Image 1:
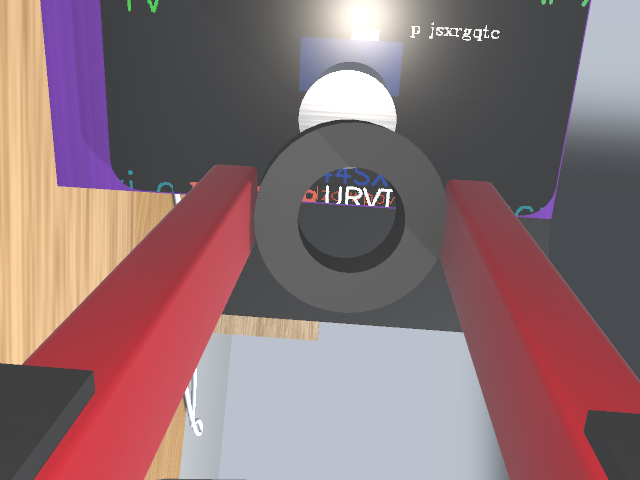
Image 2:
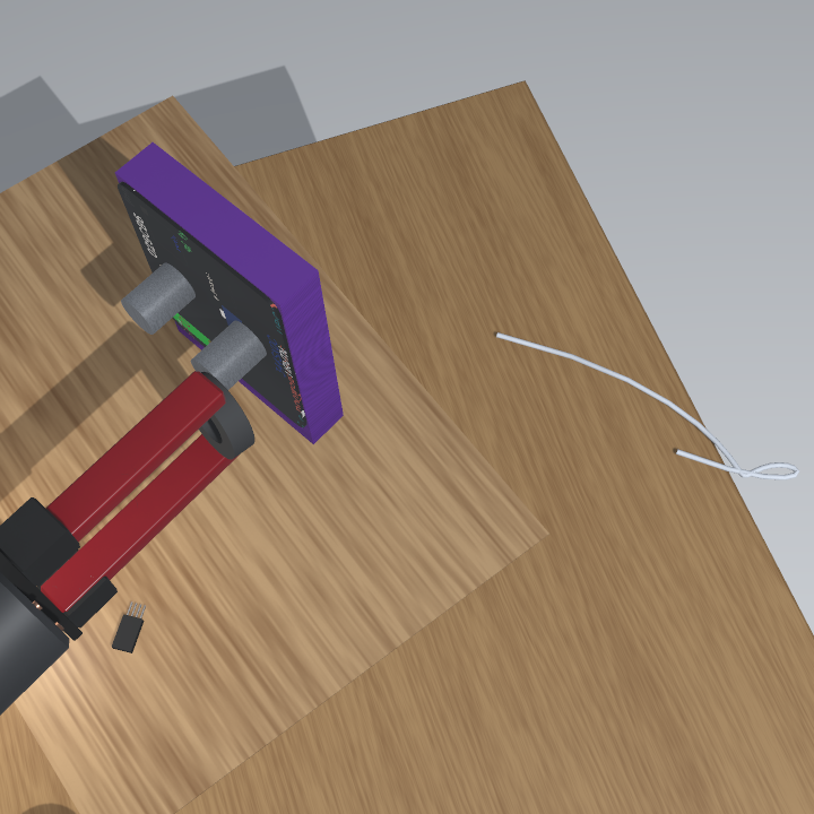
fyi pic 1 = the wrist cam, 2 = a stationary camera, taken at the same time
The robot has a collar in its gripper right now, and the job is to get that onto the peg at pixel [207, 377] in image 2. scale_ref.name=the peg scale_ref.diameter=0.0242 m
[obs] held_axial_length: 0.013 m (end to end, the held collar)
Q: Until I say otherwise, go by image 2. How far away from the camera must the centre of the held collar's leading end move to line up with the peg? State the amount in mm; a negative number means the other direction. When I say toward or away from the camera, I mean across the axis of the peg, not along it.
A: 11
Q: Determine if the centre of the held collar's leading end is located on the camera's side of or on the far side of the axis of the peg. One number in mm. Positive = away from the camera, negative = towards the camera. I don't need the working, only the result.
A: -11
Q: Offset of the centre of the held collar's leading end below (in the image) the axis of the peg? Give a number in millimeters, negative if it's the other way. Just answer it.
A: 18
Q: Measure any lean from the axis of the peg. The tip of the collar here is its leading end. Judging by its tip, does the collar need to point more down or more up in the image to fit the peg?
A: up
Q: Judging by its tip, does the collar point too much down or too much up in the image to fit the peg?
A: down
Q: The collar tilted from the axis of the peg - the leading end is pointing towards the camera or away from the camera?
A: Away
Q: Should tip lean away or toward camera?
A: toward
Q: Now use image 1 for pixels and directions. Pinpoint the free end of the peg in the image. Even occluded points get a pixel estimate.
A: [347, 120]
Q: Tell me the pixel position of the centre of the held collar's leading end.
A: [346, 210]
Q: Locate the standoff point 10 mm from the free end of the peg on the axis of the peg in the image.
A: [346, 127]
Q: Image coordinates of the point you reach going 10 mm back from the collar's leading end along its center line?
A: [350, 218]
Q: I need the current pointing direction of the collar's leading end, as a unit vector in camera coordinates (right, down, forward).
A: [-0.05, -0.24, 0.97]
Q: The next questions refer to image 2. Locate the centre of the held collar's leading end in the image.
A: [227, 408]
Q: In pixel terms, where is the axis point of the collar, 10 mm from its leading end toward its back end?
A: [211, 419]
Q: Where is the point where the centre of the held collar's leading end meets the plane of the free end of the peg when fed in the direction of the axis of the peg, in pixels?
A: [235, 400]
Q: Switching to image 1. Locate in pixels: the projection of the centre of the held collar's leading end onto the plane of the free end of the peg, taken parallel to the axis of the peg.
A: [347, 203]
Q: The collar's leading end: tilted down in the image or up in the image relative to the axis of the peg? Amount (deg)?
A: Down, 5.4 degrees
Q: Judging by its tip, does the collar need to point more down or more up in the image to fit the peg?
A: up
